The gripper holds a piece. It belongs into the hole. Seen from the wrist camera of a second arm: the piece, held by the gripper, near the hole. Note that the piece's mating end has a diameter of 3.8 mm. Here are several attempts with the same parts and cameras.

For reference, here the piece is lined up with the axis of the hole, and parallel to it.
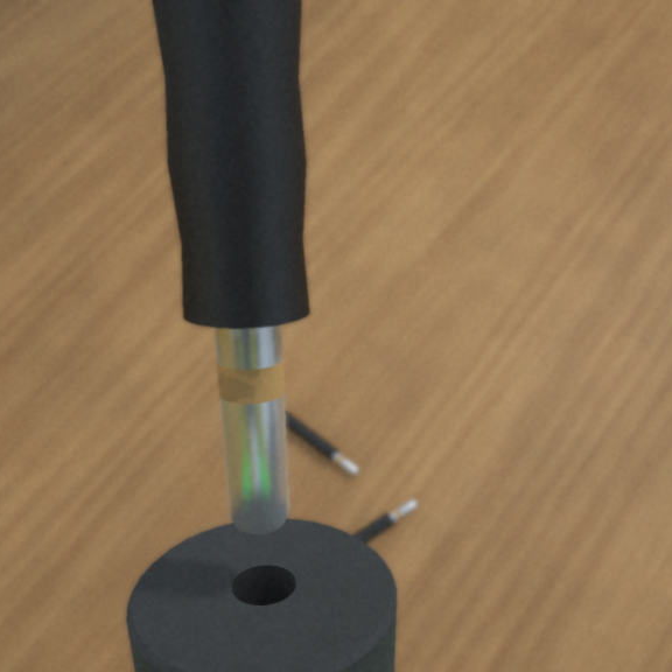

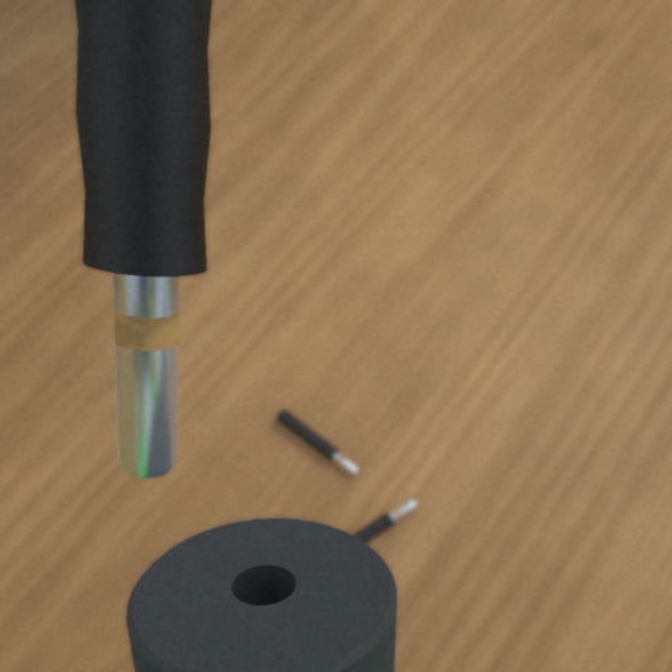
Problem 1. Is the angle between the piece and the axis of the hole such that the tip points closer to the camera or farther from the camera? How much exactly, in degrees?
farther, 2°
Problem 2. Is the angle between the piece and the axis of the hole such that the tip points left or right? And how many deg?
left, 6°
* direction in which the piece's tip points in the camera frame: [-0.10, 0.92, 0.38]

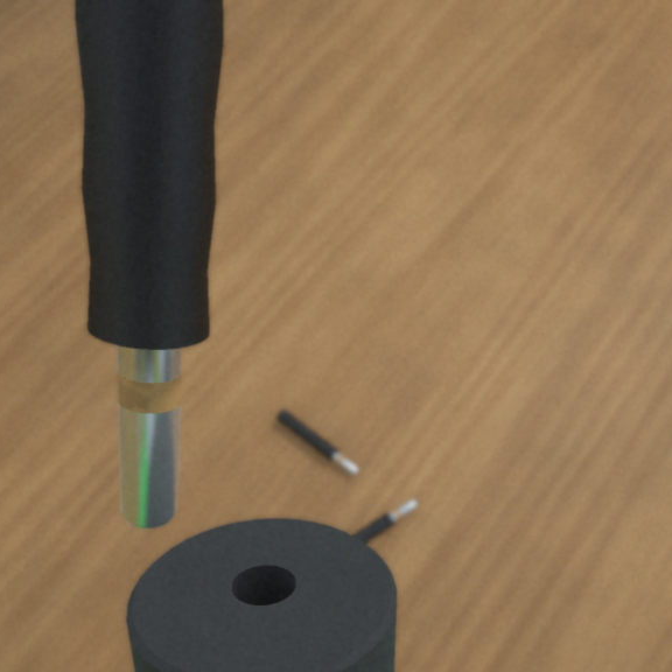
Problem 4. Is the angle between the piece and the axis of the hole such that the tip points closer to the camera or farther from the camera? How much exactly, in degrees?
farther, 5°
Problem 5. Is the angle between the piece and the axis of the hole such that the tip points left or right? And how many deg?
left, 7°
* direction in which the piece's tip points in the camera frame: [-0.13, 0.90, 0.43]
